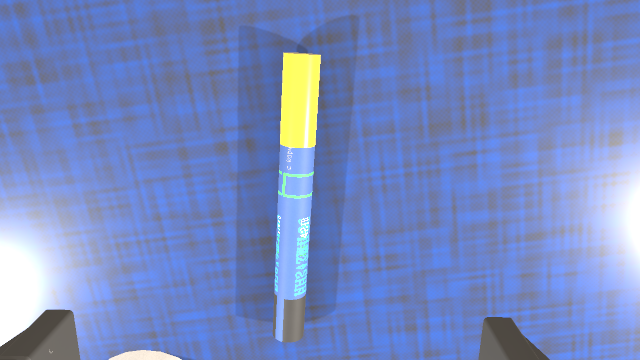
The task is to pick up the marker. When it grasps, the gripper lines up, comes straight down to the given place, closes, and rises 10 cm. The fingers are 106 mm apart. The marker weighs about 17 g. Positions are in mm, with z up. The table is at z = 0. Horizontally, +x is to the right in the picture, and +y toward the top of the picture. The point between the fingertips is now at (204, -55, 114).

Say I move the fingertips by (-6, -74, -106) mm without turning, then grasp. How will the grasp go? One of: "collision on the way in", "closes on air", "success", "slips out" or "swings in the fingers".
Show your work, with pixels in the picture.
Open fingertips: (187, 336) and (391, 339)
Their height above the table: 7 mm
Way in: clear.
The fingers overlap it by 9 mm from their tips.
Width at the pads: 15 mm
Once gripped, the pads press on it head-on.
Weight: about 17 g
Center of mass: (294, 205), 70 mm horizontally from the middle of where it's gripped
The pads can hold that.
Answer: success

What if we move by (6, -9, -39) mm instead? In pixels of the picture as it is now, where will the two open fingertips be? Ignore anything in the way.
(153, 290) and (458, 295)

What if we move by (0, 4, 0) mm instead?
(75, 322) and (481, 329)
